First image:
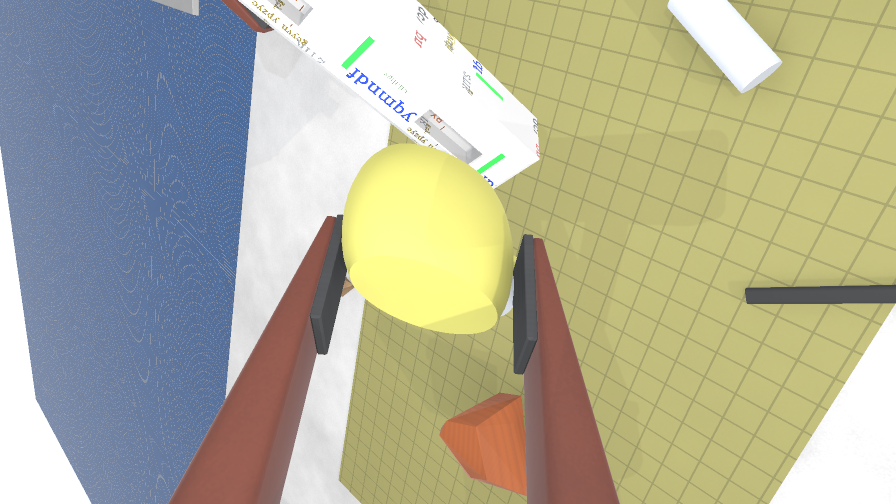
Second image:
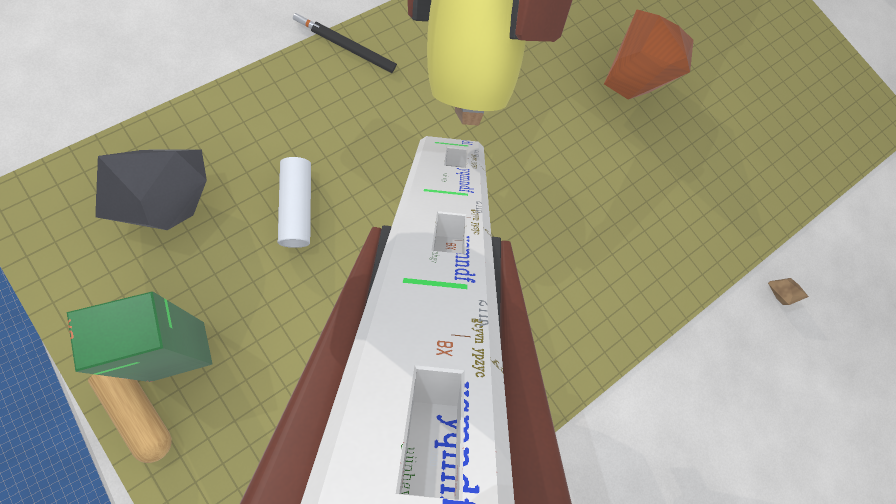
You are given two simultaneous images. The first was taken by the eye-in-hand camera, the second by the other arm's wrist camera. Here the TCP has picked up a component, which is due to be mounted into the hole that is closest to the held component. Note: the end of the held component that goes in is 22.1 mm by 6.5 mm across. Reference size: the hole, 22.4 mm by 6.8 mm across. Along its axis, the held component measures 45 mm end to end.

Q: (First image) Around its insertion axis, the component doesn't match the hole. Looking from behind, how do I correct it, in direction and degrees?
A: Clockwise by 8.7°

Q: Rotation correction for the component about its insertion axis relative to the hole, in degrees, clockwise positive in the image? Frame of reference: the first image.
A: +8.7

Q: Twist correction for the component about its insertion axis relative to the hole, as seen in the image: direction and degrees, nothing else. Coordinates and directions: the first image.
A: clockwise 8.7°

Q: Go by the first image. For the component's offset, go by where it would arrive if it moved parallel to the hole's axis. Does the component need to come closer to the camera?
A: Yes.

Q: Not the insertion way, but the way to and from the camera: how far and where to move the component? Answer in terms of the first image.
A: 1.3 mm closer to the camera

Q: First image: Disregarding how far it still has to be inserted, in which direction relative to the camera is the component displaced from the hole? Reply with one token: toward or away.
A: away

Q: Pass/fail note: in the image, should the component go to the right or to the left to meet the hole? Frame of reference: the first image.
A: To the right

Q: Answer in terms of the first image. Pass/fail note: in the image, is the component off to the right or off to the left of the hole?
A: Off to the left

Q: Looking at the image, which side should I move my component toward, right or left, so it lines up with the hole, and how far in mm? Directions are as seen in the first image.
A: Right, 1.5 mm

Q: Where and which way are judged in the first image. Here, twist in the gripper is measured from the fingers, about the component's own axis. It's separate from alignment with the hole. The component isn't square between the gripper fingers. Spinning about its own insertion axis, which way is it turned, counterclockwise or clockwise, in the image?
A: clockwise

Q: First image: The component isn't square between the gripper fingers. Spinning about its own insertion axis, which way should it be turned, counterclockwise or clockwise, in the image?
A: counterclockwise

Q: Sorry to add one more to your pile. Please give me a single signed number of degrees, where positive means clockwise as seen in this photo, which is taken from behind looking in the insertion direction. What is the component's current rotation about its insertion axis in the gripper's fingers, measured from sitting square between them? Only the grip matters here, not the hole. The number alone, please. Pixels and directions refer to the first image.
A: 31.4
